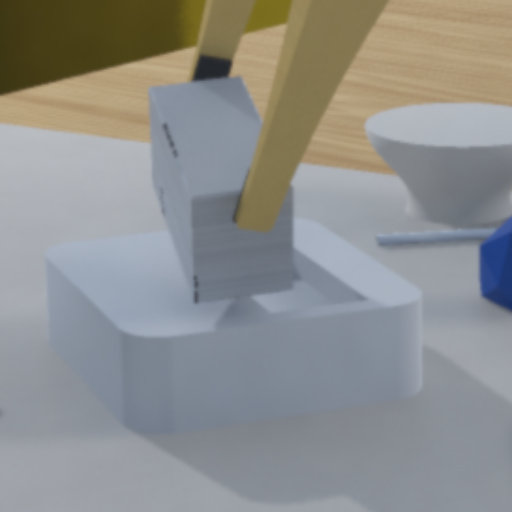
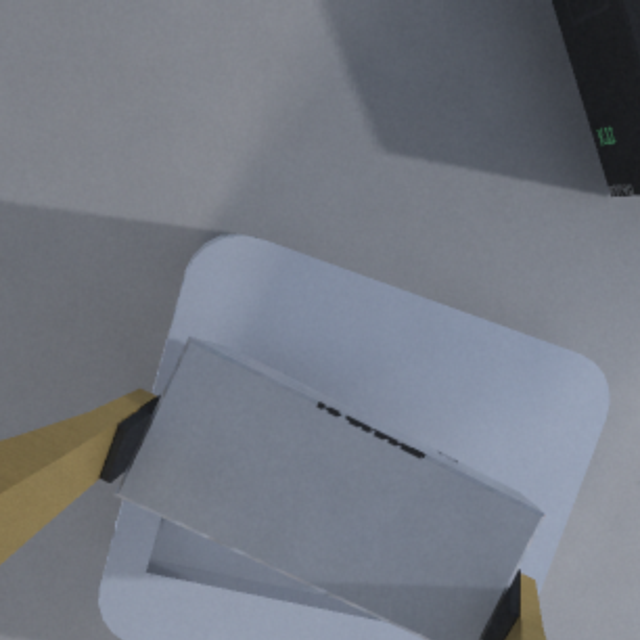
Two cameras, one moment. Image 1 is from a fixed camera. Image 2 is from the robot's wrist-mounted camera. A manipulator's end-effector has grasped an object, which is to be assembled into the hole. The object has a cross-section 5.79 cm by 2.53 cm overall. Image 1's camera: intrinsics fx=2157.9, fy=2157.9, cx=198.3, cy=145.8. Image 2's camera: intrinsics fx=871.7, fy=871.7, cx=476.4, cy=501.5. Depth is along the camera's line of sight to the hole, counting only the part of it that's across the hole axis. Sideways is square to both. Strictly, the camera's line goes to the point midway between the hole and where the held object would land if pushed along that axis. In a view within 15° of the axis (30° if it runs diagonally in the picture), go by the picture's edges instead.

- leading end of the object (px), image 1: (220, 237)
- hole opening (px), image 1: (277, 274)
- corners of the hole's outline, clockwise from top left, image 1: (192, 250), (282, 239), (369, 299), (271, 312)
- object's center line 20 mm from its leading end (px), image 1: (218, 171)
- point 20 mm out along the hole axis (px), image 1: (276, 201)
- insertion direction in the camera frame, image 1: [0.02, 0.97, 0.24]
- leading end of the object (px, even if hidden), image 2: (347, 483)
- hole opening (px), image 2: (317, 543)
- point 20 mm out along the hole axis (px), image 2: (332, 581)
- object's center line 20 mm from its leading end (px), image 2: (340, 496)
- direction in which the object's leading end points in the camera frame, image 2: [-0.09, -0.12, 0.99]
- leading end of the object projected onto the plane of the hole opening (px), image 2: (337, 466)
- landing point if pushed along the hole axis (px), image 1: (221, 282)
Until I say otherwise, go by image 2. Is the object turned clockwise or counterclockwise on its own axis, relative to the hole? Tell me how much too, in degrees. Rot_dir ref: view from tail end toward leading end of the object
9° clockwise
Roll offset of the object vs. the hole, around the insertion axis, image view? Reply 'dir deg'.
cw 9
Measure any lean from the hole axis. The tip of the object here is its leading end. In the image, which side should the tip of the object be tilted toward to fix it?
Left
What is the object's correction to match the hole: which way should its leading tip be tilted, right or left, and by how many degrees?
Left, 7 degrees
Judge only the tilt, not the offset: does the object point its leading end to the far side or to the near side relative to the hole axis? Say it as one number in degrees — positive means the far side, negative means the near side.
15
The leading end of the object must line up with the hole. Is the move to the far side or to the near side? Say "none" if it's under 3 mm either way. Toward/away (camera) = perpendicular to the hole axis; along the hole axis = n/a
far side
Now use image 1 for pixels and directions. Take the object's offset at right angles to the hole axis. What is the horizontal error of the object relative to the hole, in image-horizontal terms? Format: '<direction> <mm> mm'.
left 14.7 mm
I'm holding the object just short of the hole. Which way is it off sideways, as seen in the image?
Left.
